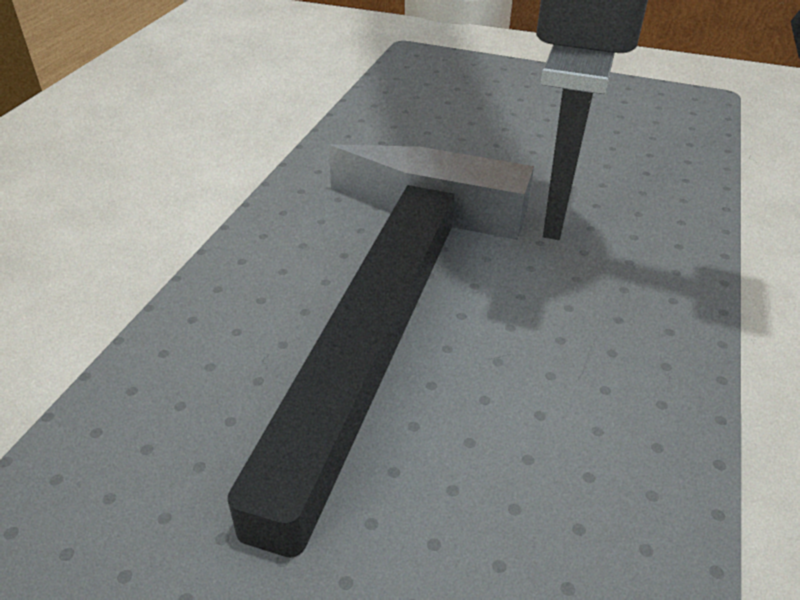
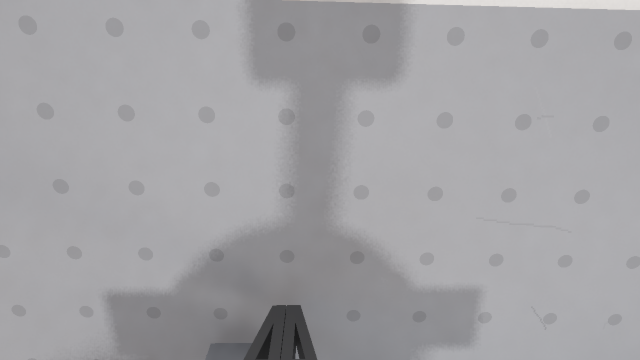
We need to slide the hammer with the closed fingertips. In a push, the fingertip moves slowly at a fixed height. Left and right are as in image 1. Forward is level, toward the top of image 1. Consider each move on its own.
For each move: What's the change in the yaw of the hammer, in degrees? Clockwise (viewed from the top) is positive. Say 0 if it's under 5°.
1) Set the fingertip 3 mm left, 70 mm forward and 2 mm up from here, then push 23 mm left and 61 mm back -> 29
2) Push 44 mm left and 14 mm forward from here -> 0
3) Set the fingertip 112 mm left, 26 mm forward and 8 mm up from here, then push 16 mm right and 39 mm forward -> 22
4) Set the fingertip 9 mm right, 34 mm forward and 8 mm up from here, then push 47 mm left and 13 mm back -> 0
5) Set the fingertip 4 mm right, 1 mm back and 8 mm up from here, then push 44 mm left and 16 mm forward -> 0
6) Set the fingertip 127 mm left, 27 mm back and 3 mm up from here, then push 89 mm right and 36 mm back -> -38
